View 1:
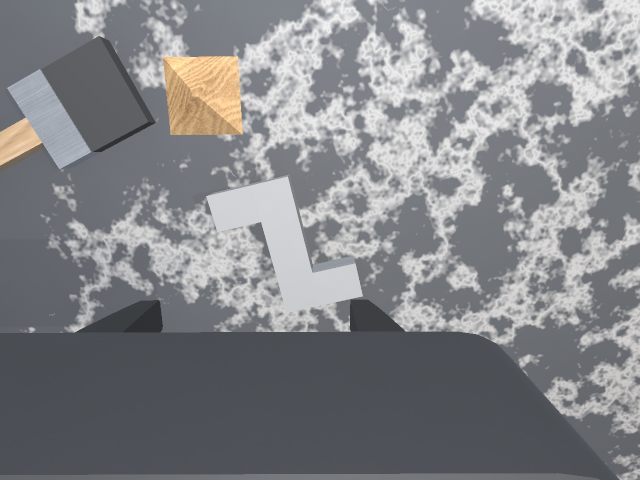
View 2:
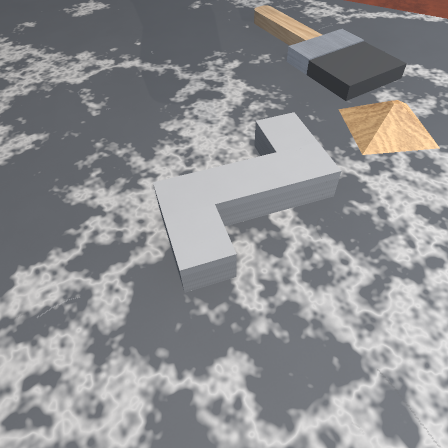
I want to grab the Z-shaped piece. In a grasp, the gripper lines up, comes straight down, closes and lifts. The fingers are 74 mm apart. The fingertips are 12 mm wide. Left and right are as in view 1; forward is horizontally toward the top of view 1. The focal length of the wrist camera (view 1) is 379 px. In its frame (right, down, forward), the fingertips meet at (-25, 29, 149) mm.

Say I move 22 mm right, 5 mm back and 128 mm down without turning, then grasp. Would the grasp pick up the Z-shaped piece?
Yes

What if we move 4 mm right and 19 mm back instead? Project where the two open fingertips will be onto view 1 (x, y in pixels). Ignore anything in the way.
(176, 356) and (359, 355)

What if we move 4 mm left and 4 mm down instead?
(155, 309) and (339, 309)

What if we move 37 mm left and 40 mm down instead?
(120, 278) and (269, 278)

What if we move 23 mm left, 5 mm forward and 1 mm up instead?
(101, 302) and (292, 302)

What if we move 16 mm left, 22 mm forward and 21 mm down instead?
(139, 246) and (310, 245)

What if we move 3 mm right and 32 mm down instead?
(194, 285) and (351, 284)

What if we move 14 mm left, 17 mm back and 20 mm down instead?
(153, 330) and (316, 329)

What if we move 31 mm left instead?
(83, 314) and (271, 313)
